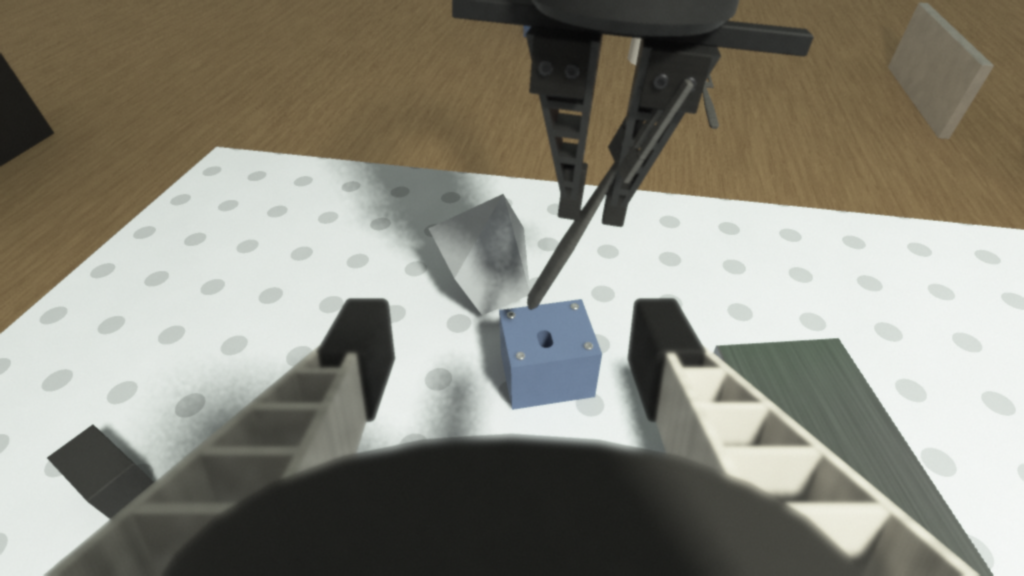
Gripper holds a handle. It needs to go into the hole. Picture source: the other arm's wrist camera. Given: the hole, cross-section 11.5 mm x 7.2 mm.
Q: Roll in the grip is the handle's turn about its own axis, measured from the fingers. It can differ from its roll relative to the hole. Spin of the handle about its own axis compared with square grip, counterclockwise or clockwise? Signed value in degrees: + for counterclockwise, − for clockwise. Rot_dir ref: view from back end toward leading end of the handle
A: 24

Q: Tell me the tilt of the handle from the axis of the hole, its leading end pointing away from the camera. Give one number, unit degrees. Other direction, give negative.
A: 5

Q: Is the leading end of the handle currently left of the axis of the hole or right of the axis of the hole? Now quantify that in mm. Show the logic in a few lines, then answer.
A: Leading end at [529, 305], hole at [545, 338]
Gap along the axis ≈ 25.0 mm
Pushed straight in, it lands at [529, 340]
Its miss has a component of 15.7 px left
Scale that way ≈ 2.02 px/mm
Offset = 15.7 / 2.02 = 7.8 mm
Final answer: left, 7.8 mm

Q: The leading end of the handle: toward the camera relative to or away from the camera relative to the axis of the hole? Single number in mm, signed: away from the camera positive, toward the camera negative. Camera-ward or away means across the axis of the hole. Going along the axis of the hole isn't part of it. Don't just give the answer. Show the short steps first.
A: Leading end at [529, 305], hole at [545, 338]
Gap along the axis ≈ 25.0 mm
Pushed straight in, it lands at [529, 340]
Its miss has a component of 1.8 px toward the camera
Scale that way ≈ 1.56 px/mm
Offset = 1.8 / 1.56 = 1.2 mm
Final answer: -1.2

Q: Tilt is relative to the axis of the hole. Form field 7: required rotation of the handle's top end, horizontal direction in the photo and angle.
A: Left, 21°

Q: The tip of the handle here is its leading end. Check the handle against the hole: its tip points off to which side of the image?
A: Left

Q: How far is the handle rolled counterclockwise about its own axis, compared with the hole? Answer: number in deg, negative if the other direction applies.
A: 3

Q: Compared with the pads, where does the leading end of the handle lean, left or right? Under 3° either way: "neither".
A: left

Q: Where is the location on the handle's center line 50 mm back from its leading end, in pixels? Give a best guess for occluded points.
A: [575, 232]

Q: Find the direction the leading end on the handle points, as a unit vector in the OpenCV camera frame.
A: [-0.34, 0.60, 0.72]

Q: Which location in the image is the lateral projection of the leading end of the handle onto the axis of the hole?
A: [546, 304]
